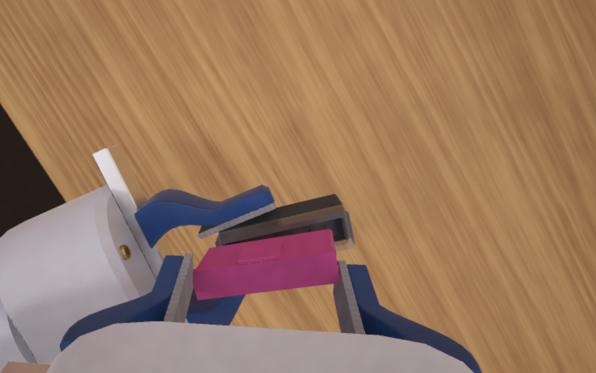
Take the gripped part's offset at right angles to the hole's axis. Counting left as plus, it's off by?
4.5 mm
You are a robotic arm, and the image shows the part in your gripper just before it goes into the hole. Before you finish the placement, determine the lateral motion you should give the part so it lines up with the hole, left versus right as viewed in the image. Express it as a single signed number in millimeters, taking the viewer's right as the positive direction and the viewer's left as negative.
+4.5 mm
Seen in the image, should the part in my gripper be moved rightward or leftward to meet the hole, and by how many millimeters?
Rightward, 4.5 mm
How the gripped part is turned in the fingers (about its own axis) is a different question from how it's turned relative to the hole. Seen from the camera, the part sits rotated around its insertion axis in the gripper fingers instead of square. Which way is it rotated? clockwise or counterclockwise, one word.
counterclockwise
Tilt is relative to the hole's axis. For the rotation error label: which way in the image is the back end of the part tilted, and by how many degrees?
Left, 8°
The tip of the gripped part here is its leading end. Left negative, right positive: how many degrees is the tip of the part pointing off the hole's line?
8°
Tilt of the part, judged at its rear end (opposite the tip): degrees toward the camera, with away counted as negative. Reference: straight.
-3°
